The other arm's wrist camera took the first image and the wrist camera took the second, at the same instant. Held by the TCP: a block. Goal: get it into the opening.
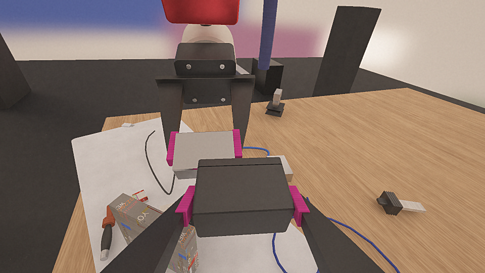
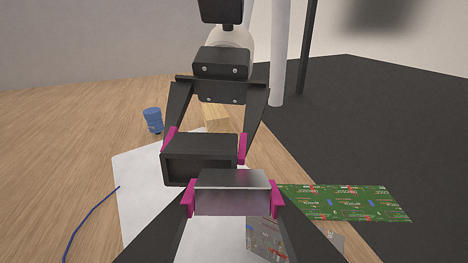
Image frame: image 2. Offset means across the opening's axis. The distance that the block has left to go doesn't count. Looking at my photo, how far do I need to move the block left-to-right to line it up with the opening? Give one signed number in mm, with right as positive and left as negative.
-26.4 mm

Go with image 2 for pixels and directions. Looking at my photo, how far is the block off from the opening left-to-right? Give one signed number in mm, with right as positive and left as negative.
+26.4 mm

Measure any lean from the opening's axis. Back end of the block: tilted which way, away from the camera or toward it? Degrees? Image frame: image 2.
Toward the camera, 16°
